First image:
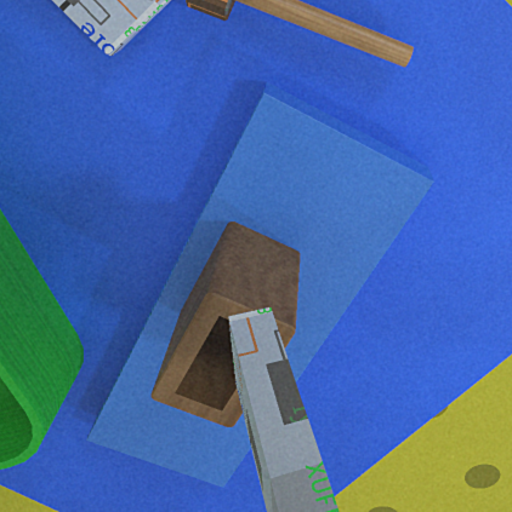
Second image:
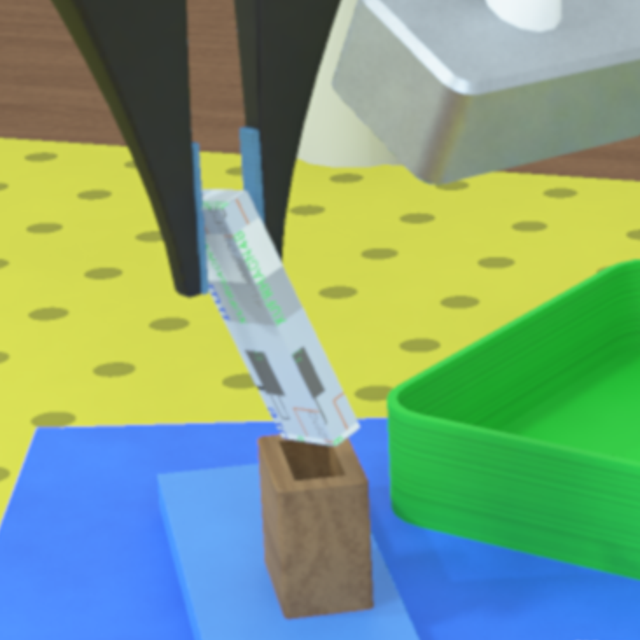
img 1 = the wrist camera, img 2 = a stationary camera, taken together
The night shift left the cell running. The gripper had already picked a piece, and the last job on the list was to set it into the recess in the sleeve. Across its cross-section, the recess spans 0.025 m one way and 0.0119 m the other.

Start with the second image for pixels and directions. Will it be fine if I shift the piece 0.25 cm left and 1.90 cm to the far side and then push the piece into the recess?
Not yet. Tilt the piece's back end 21° right, pivoting on its tip. Turn it 29° clockwise, as seen from its back end. Then make that move, and push it straight in.

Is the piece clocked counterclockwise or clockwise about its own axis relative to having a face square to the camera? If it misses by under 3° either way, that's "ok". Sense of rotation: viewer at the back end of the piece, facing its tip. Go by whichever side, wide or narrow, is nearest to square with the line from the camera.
counterclockwise
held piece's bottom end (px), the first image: (252, 346)
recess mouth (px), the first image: (220, 365)
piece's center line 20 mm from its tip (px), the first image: (278, 439)
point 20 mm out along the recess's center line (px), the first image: (204, 436)
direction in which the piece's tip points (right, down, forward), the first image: [-0.32, -0.60, 0.74]
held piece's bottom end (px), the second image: (321, 433)
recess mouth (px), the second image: (311, 458)
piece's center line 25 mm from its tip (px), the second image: (274, 338)
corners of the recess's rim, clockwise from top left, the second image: (278, 440), (328, 435), (346, 475), (294, 481)
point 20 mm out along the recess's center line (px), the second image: (307, 377)
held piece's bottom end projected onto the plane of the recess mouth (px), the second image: (324, 489)
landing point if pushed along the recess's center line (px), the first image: (259, 304)
